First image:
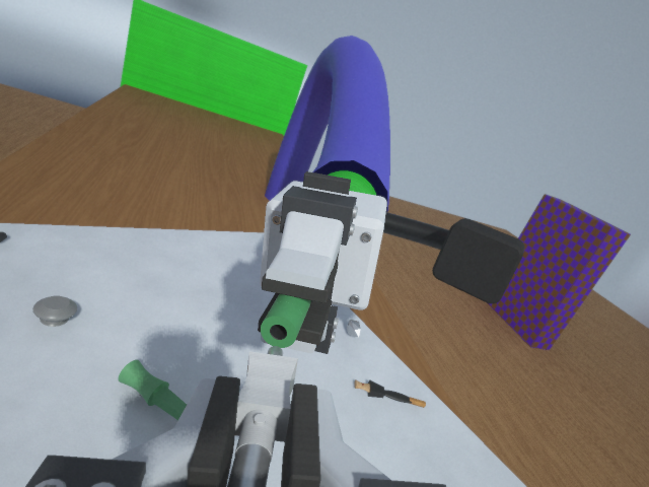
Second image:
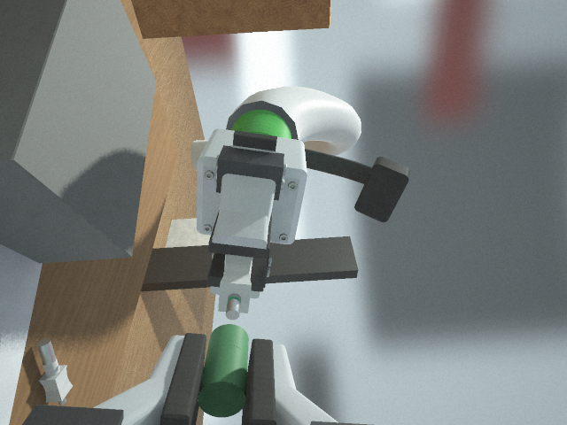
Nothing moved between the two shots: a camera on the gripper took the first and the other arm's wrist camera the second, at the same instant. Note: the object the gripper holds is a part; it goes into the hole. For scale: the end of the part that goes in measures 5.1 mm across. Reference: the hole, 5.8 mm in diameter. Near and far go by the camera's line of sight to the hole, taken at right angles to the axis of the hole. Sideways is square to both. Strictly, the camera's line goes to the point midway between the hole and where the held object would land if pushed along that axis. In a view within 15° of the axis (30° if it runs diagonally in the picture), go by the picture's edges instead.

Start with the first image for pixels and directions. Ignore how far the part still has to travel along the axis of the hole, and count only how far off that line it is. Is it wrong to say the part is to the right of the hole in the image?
No
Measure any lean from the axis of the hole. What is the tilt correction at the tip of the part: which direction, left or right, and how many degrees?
Right, 9°
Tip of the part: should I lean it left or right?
Right.
